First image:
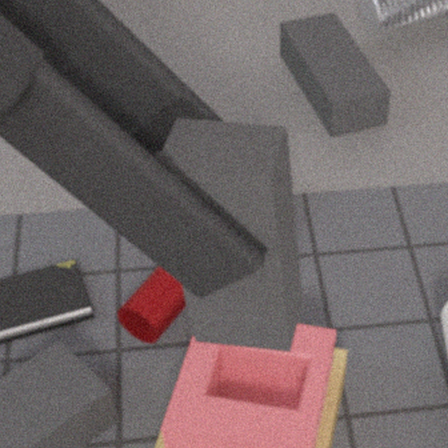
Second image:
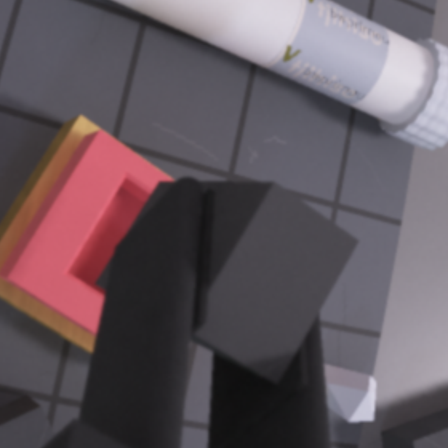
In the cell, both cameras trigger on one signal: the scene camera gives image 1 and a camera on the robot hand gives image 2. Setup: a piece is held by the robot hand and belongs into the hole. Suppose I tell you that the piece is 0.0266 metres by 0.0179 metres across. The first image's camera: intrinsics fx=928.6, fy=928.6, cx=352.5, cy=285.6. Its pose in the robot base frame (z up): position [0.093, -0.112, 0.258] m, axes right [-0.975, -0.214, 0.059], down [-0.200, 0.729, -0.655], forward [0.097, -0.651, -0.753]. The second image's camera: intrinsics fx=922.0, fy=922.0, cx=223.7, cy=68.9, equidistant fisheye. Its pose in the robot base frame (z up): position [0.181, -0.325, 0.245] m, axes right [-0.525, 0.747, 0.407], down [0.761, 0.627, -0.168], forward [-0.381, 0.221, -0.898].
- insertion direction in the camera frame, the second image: [-0.41, 0.17, 0.90]
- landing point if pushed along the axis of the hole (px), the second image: x=125, y=251
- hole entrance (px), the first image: x=258, y=374
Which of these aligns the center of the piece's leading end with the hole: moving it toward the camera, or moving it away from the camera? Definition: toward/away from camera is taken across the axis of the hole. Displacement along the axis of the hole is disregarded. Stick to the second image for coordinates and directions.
away
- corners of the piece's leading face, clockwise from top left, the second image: x=159, y=180, x=223, y=224, x=161, y=325, x=94, y=283
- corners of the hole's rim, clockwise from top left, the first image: x=221, y=342, x=309, y=357, x=297, y=408, x=205, y=393
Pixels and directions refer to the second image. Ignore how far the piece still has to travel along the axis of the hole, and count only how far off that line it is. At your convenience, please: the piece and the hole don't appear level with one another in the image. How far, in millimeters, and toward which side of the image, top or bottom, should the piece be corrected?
Toward the top, 1.8 mm
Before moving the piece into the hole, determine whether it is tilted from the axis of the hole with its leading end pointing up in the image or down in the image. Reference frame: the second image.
up
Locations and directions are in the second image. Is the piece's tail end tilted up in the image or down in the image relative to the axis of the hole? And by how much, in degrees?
4 degrees down
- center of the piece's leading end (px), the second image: x=160, y=253
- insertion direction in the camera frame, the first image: [-0.06, 0.66, 0.75]
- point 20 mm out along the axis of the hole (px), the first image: x=257, y=333
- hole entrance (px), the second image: x=129, y=244
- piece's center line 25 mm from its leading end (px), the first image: x=240, y=259
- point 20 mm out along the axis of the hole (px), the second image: x=157, y=245
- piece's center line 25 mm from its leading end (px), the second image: x=197, y=263
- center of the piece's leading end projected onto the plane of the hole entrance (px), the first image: x=251, y=373
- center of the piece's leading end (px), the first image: x=249, y=322
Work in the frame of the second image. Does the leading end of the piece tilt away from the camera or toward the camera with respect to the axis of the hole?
away
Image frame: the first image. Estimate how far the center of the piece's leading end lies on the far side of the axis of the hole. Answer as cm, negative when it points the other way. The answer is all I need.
0.04
